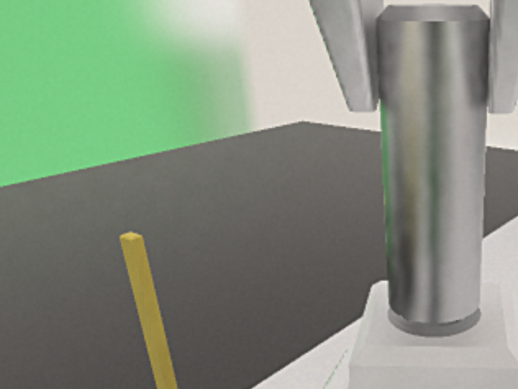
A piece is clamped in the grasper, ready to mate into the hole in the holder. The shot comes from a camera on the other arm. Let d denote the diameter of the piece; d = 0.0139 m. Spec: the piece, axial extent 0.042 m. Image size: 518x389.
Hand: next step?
Shift the piece 3.3 mm away from the viewer. Then slide it straight in.

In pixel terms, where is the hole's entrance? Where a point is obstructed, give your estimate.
(434, 312)

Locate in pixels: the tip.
(434, 308)

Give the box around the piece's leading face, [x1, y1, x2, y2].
[398, 292, 469, 326]

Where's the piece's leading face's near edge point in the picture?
(434, 326)

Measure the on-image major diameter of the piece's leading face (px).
71

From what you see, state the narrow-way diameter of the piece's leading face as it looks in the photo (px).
34

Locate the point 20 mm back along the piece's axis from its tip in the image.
(433, 181)

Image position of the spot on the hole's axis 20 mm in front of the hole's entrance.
(433, 191)

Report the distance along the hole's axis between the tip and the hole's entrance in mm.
2.6 mm

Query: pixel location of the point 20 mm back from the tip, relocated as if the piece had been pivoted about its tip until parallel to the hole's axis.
(433, 181)

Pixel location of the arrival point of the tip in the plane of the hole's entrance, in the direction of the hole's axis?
(434, 323)

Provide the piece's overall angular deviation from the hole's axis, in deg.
0
